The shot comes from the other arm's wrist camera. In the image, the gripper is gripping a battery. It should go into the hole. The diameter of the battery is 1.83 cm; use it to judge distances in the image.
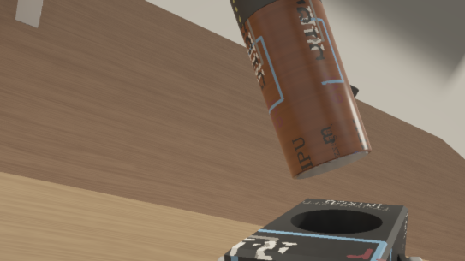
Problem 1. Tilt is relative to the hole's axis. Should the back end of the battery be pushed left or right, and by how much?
Right, 20°
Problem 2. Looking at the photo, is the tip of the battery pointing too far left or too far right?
It's pointing too far right.
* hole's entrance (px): (336, 220)
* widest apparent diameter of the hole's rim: 92 px
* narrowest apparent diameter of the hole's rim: 24 px
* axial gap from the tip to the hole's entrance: 11.6 mm
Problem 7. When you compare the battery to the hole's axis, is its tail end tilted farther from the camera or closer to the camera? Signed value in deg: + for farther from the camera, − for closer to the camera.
15
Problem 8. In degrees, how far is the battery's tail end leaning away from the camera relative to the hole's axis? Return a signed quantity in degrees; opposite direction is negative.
15
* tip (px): (332, 166)
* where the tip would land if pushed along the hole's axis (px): (331, 217)
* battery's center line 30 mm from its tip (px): (285, 31)
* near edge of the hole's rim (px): (336, 234)
